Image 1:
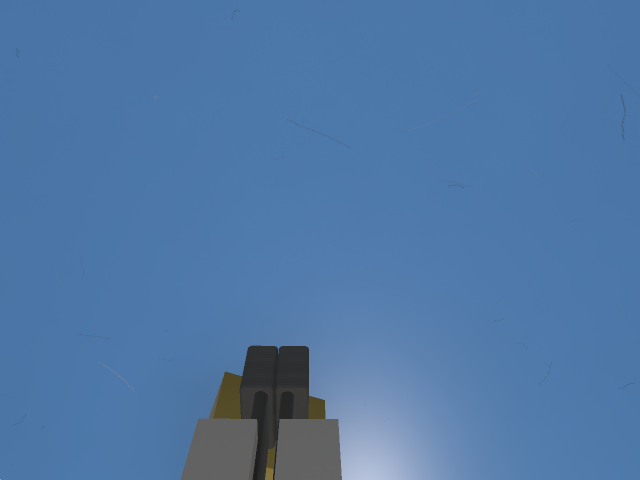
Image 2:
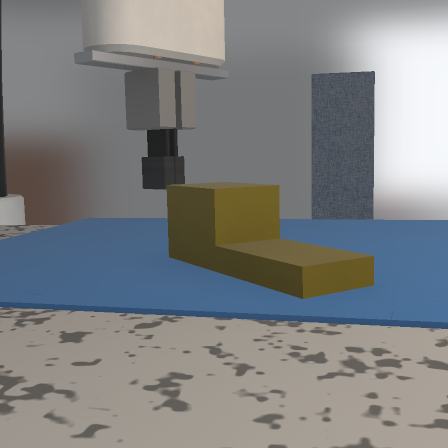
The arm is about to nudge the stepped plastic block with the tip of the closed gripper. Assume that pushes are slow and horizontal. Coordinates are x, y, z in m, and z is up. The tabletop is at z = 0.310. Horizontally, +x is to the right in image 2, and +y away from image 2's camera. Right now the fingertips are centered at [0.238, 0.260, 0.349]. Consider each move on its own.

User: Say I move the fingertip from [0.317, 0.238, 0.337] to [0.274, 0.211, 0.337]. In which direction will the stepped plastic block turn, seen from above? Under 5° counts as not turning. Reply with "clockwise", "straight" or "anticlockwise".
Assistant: anticlockwise

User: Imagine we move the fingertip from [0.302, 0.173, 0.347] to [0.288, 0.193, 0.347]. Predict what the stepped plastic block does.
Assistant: It slides along with almost no turn.

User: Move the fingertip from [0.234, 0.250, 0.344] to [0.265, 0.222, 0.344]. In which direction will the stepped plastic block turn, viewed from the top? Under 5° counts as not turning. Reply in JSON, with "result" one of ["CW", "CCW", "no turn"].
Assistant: {"result": "no turn"}

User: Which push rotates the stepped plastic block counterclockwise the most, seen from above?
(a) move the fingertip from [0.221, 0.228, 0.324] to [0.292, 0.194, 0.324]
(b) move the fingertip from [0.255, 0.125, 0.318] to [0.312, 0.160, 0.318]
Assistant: (b)

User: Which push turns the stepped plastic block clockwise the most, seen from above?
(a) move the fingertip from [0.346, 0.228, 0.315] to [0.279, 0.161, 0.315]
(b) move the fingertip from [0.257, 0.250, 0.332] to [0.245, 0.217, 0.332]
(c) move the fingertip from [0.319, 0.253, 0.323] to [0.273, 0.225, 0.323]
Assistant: (a)
